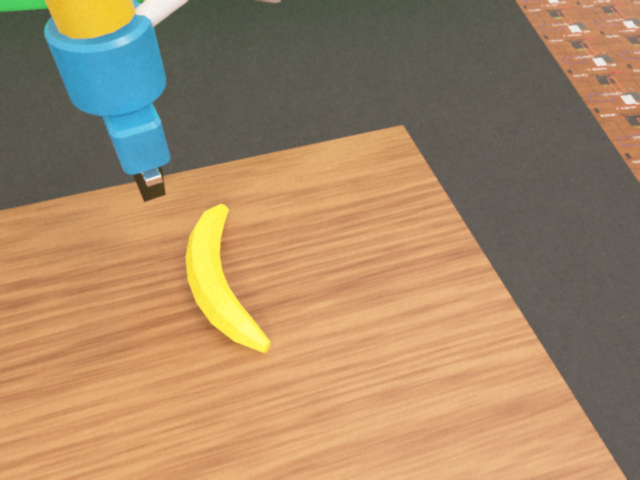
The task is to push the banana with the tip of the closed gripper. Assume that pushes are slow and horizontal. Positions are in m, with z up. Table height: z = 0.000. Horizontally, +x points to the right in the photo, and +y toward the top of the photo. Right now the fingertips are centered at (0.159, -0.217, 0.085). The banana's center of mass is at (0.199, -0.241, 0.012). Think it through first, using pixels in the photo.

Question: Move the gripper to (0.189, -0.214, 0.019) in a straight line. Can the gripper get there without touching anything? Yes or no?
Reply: Path of the gripper's tip: (152, 193) to (204, 243)
Height above the table: 0.085 m to 0.019 m
After 0.066 m, a finger hits the banana at (194, 245).
Answer: No
